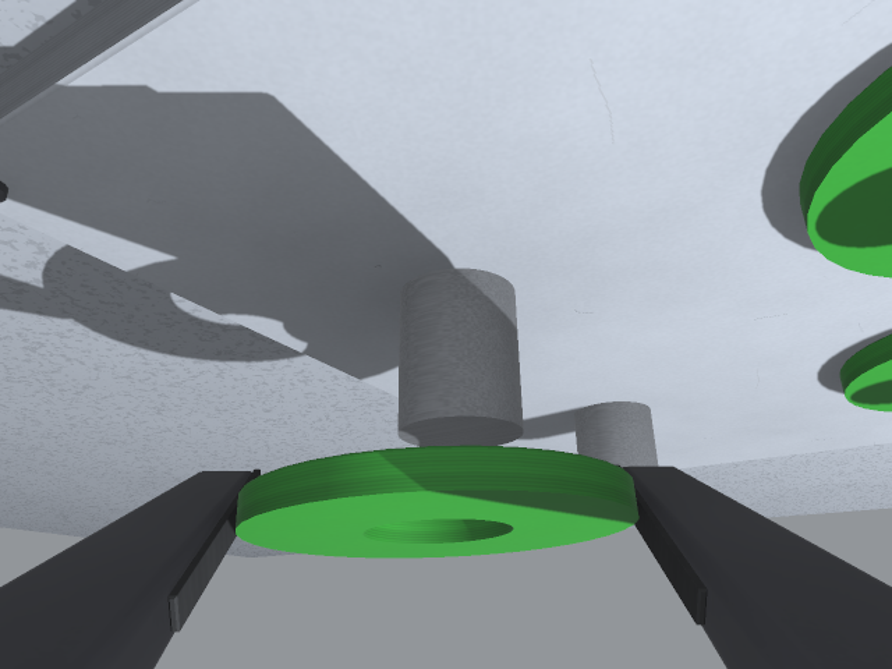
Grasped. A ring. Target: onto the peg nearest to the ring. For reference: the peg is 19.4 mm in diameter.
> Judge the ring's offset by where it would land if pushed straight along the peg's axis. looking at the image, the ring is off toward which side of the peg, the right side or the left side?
the left side

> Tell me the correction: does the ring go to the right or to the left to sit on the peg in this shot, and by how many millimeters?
To the right, 3.7 millimeters

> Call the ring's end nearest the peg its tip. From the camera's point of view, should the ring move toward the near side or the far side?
Toward the far side.

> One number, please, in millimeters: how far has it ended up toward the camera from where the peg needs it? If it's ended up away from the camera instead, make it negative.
+2.8 mm
